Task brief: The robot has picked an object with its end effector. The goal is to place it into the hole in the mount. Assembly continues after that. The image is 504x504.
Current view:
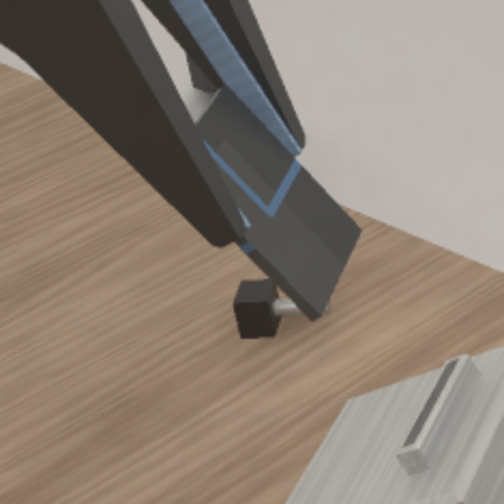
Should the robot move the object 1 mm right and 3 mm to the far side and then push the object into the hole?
Not yet. Swing the object's rear end 9.6° right, pivoting on its leading end. Twist it 3.1° clockwise, as seen from its rear end. Then make that move, and push it straight in.
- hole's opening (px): (431, 401)
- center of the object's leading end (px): (338, 275)
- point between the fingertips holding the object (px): (265, 194)
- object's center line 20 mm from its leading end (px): (250, 183)
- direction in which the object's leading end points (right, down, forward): [0.64, 0.67, 0.38]
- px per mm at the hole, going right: 6.0
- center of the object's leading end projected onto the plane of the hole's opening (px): (429, 410)
